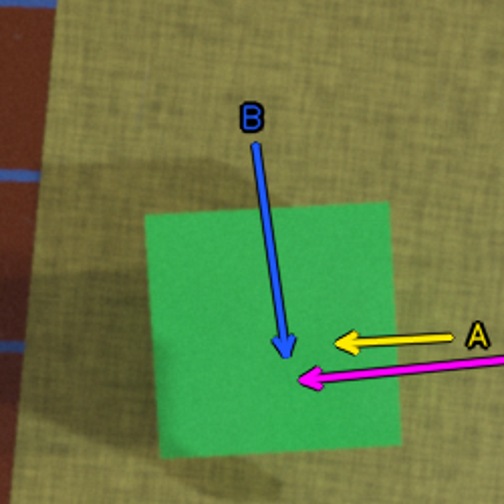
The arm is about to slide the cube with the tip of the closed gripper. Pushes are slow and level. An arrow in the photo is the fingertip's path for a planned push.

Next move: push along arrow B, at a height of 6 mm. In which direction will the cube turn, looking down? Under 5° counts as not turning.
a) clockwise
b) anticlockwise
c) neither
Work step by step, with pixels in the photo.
The push goes from [255, 145] to [286, 354].
In the photo, it goes mostly down.
The center of mass is at [280, 338]. Projected to the push's height, it's at [284, 342].
The push's line passes through the center of mass.
Pushing down, through the center of mass, slides it with almost no turn.
Answer: c
